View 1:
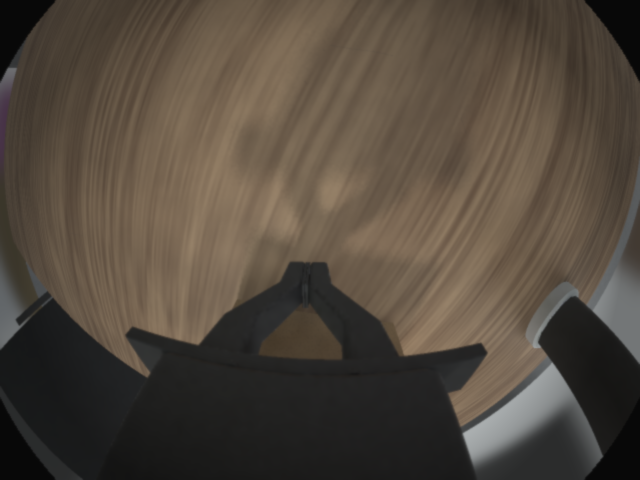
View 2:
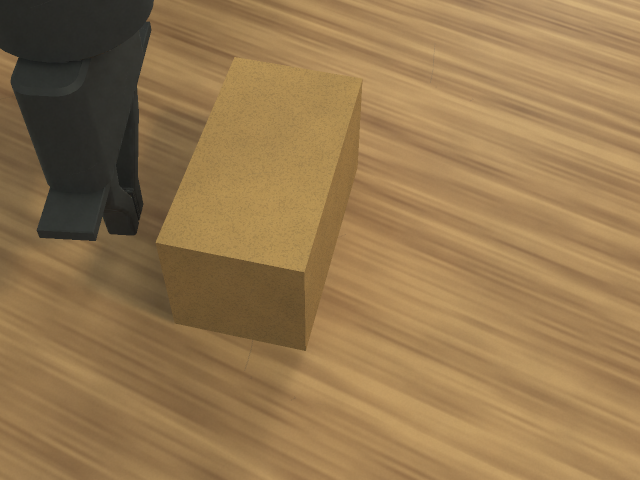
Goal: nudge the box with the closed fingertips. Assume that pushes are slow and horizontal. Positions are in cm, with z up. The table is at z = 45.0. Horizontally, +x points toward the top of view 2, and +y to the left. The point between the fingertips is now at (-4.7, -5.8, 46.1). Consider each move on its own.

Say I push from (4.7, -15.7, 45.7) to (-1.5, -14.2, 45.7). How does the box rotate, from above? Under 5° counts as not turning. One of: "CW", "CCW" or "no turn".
no turn

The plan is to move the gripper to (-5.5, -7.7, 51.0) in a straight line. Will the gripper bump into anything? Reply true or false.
false

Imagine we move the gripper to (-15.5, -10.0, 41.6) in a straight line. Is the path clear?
No.
